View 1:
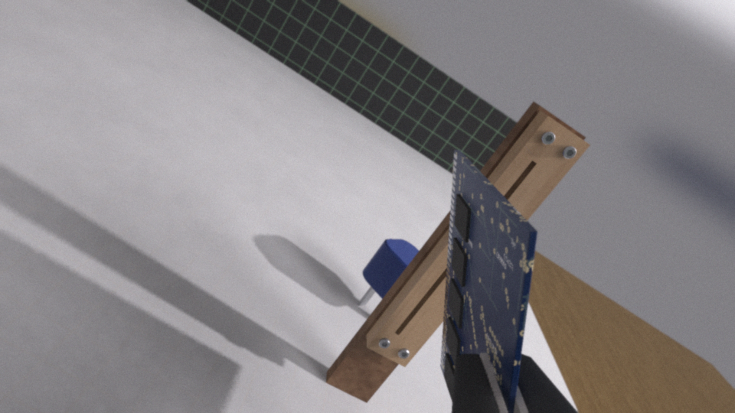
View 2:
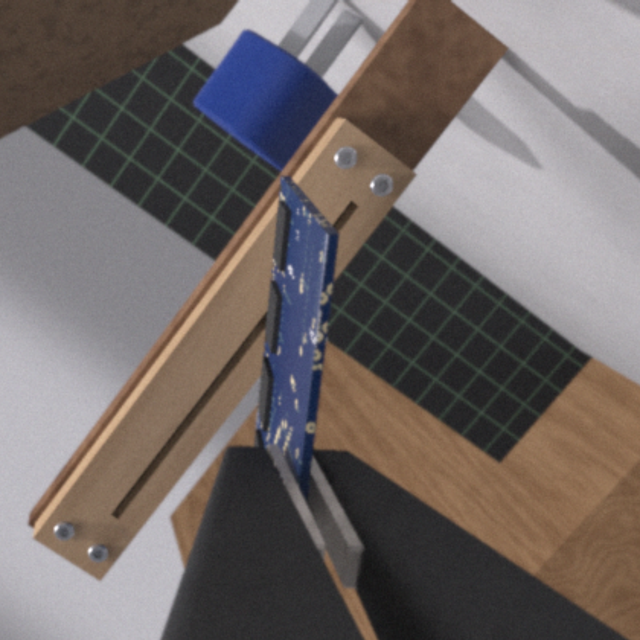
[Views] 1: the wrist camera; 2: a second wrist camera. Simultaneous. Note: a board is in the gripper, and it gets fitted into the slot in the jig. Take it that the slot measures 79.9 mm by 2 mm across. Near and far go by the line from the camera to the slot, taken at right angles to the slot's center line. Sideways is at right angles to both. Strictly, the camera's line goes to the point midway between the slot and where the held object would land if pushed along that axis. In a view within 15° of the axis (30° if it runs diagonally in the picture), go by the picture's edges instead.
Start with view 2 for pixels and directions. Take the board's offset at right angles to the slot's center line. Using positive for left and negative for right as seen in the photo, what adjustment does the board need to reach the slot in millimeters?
+5 mm
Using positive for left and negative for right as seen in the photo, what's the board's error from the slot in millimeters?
-5 mm
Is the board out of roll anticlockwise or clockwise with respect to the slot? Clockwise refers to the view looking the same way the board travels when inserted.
Anticlockwise
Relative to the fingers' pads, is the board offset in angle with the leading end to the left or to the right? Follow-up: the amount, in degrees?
4 degrees right
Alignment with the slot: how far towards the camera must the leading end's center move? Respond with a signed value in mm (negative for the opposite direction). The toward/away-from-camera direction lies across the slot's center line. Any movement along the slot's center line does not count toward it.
+3
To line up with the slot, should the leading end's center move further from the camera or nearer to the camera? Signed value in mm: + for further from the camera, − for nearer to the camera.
-3
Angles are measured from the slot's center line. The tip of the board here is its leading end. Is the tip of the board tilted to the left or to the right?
The tip is tilted to the right.
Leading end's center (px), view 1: [449, 266]
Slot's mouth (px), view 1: [460, 254]
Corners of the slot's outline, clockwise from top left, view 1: [529, 164], [534, 167], [400, 332], [396, 330]
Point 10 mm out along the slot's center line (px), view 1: [465, 268]
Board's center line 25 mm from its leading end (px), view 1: [468, 306]
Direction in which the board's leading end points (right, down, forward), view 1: [-0.07, -0.36, 0.93]
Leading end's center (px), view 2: [263, 385]
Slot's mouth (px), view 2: [229, 367]
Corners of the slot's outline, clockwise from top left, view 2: [346, 206], [354, 212], [122, 514], [114, 509]
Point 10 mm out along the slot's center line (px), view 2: [235, 381]
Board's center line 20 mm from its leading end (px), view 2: [272, 420]
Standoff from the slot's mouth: 10 mm
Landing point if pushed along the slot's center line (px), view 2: [256, 372]
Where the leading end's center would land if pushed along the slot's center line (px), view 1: [444, 252]
